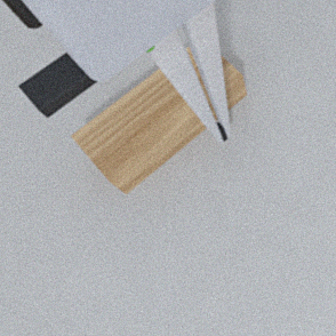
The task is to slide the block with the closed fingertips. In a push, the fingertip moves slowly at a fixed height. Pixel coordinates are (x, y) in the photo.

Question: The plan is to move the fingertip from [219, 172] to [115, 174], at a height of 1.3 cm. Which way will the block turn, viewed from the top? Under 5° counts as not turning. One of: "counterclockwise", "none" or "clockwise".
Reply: clockwise
